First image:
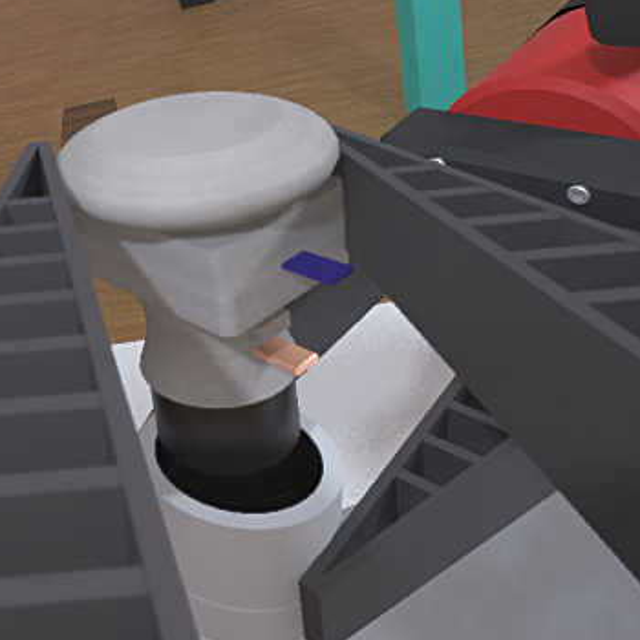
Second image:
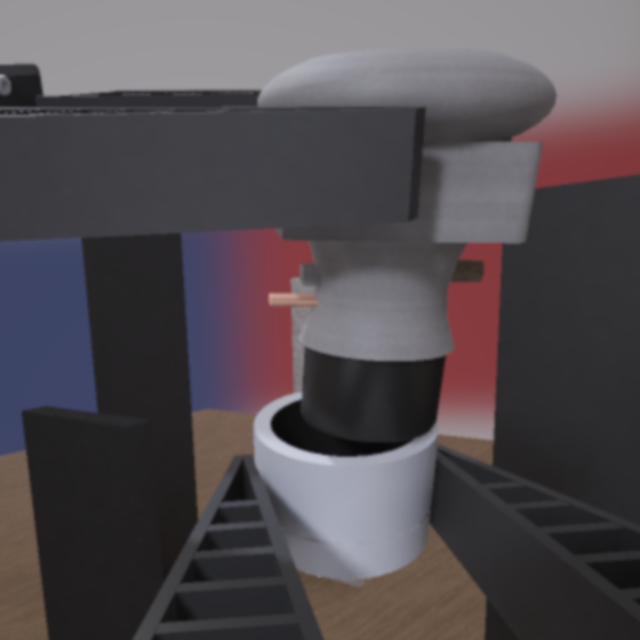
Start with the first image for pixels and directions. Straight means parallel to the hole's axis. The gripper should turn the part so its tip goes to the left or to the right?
So the tip goes to the left.
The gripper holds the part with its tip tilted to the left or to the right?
The tip is tilted to the right.
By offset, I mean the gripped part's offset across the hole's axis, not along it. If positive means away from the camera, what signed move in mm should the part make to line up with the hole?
-4.4 mm
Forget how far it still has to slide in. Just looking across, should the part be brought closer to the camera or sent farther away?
closer
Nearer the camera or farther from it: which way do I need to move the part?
Nearer the camera.
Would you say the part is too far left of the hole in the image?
Yes
